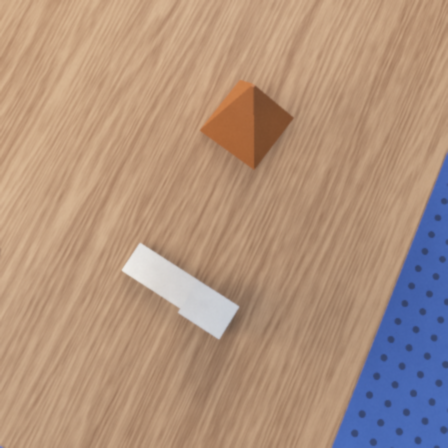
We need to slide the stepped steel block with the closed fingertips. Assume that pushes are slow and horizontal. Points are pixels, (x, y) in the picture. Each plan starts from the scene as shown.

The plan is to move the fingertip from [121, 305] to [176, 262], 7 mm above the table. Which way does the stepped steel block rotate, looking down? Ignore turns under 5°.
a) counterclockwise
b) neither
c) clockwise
c

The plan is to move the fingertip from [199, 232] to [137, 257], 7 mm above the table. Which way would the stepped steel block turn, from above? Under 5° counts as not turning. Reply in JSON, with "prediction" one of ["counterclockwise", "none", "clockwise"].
{"prediction": "counterclockwise"}

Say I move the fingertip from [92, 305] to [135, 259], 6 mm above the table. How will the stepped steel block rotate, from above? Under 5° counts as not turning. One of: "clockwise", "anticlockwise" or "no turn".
clockwise

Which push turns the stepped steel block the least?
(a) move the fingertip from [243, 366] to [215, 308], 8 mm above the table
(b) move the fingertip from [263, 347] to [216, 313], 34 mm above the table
(b)
